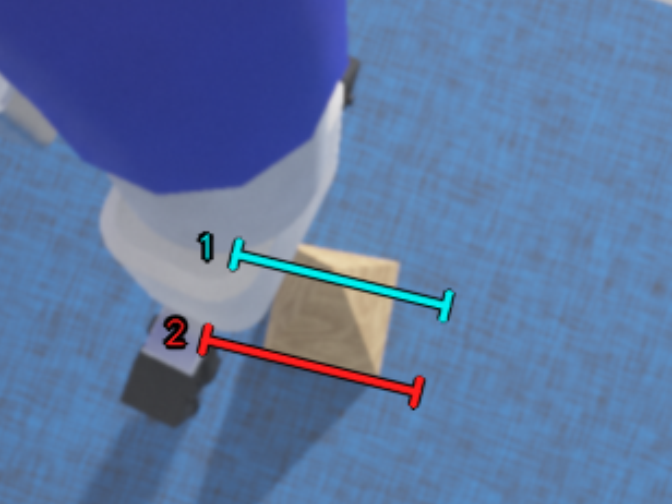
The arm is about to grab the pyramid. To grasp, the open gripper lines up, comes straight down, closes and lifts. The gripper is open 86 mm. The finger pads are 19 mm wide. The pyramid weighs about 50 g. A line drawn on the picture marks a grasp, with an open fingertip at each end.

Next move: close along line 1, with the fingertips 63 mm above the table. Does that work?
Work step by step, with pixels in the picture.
Open fingertips: (236, 254) and (446, 306)
Way in: clear.
The fingers overlap it by 15 mm from their tips.
Width at the pads: 12 mm
Once gripped, the pads press on it about 20° from head-on.
Weight: about 50 g
Center of mass: (332, 300), 0 mm horizontally from the middle of where it's gripped
The pads can hold that.
Answer: Yes
